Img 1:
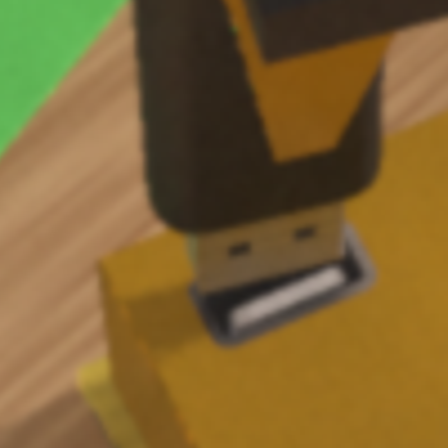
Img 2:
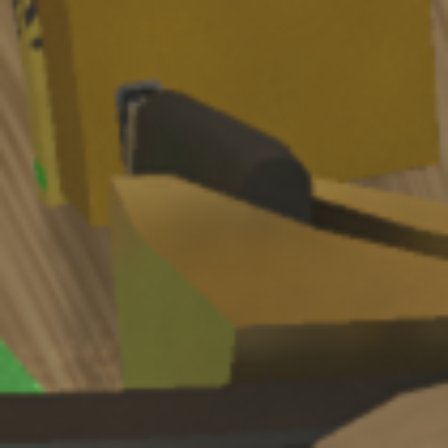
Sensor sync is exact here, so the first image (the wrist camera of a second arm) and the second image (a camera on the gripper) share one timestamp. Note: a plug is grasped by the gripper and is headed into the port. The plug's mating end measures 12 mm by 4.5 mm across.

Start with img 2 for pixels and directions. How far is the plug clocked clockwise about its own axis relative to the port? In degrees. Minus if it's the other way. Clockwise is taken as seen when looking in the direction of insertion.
10

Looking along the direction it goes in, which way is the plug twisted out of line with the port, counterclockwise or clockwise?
It's twisted 10° clockwise out of line.

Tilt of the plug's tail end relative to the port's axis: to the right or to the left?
Left

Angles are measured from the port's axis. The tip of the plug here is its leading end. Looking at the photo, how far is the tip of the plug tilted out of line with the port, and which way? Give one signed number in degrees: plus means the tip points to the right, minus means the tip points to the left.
2°

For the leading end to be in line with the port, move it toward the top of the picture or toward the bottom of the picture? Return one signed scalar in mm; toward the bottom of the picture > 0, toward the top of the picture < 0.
-1.1

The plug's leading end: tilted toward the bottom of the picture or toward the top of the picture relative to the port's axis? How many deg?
Down, 1 deg
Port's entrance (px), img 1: (282, 283)
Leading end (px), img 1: (265, 253)
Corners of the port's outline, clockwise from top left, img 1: (197, 288), (339, 226), (367, 278), (225, 340)
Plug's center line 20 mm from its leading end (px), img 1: (262, 121)
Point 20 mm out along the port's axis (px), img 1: (278, 163)
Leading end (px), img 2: (141, 144)
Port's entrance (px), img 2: (143, 132)
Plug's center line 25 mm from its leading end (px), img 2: (191, 181)
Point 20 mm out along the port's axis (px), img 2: (188, 162)
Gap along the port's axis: 3.3 mm
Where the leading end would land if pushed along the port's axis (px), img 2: (134, 140)
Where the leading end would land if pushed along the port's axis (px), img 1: (265, 272)

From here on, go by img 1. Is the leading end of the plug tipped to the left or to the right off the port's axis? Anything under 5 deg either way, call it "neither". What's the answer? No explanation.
neither

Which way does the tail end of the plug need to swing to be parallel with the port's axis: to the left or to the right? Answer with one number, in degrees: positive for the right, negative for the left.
-1
